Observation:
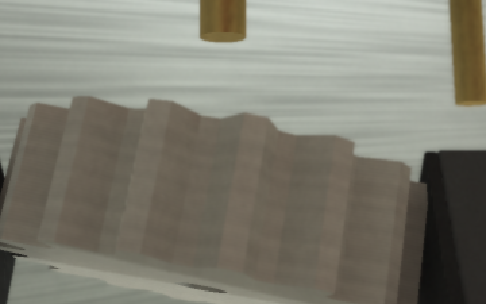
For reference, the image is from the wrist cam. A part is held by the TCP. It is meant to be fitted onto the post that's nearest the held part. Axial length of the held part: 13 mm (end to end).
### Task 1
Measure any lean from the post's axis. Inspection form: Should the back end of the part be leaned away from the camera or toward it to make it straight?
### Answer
The back end should be leaned 6° away from the camera.
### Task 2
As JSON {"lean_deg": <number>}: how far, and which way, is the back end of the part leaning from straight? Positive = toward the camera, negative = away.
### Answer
{"lean_deg": 6}
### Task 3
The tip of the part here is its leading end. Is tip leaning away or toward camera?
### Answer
away
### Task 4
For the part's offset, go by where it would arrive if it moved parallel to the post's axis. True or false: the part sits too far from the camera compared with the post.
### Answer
False
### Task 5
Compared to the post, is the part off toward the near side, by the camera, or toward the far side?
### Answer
Toward the near side, 3.0 mm.
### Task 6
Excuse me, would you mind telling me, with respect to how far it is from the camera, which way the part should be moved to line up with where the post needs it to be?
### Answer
Farther from the camera
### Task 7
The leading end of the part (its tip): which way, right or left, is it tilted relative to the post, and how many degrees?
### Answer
Right, 10°
